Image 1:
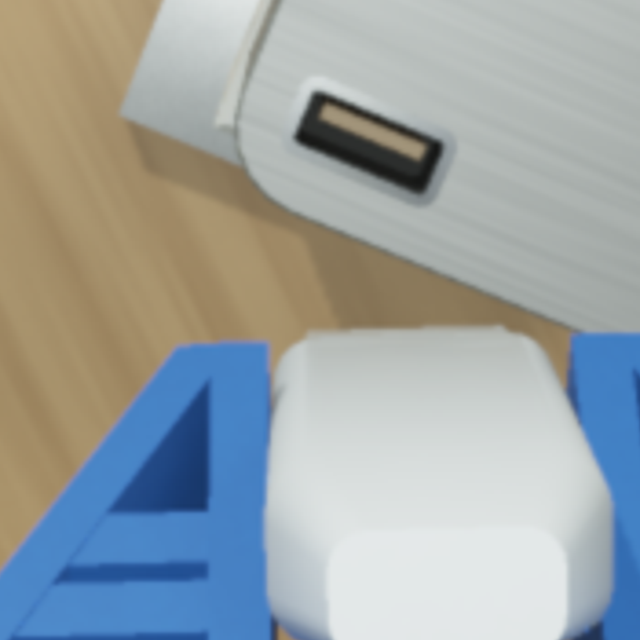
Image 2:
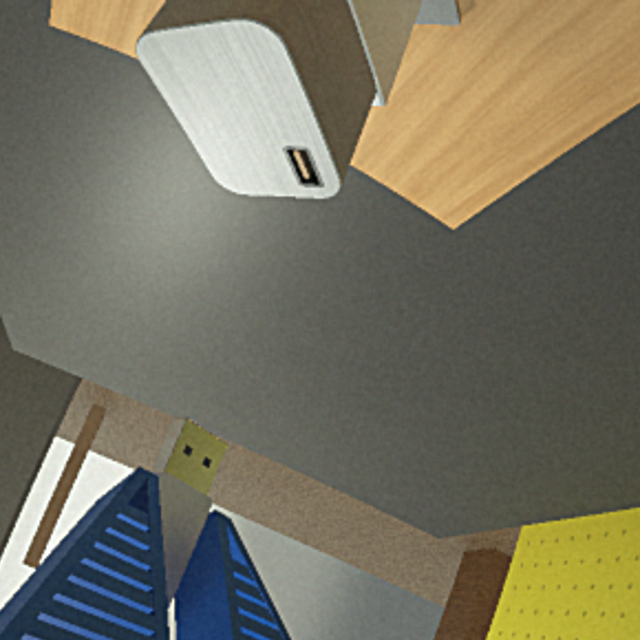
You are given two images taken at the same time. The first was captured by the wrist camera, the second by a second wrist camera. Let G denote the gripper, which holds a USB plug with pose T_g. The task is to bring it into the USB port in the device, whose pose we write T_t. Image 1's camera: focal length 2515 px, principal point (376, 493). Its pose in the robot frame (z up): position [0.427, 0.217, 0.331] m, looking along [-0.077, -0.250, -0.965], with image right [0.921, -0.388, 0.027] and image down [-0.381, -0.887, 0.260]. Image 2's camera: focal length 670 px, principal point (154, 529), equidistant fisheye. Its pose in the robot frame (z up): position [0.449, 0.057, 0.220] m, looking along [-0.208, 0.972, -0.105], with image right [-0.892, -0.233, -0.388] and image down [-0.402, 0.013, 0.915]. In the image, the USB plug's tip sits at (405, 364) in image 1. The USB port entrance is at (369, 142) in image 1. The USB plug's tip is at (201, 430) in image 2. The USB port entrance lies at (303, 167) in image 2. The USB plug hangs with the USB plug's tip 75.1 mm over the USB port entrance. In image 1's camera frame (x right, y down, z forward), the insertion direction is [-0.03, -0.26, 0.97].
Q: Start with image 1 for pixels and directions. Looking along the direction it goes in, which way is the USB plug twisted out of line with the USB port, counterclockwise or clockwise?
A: It's twisted 24° counterclockwise out of line.
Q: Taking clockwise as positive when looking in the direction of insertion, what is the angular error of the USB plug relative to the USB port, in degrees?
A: -24°
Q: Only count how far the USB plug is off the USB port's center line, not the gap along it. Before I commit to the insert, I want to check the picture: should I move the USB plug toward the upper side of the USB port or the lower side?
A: Move it toward the upper side in the picture.
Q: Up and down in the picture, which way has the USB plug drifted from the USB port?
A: Down
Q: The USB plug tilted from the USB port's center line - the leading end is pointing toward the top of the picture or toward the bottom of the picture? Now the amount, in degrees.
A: 0°
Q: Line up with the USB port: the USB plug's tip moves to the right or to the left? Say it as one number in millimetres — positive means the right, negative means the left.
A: -0.4
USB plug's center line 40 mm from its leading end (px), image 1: (440, 554)
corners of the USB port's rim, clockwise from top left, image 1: (313, 86), (447, 142), (423, 197), (290, 141)
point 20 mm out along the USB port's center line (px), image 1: (375, 173)
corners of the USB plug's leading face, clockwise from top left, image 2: (173, 417), (186, 416), (228, 444), (215, 443)
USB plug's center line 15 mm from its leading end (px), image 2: (173, 498)
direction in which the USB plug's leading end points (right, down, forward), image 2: [0.39, -0.92, 0.11]
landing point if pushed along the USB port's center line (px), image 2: (314, 162)
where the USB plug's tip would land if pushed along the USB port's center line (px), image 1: (373, 186)
